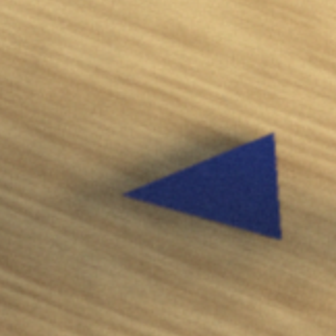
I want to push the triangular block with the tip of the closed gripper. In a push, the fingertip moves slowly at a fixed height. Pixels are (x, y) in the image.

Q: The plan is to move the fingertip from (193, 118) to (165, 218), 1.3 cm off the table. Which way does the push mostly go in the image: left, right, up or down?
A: down

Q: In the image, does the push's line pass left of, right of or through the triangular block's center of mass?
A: Left of it

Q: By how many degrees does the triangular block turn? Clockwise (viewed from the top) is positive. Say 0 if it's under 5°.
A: -37
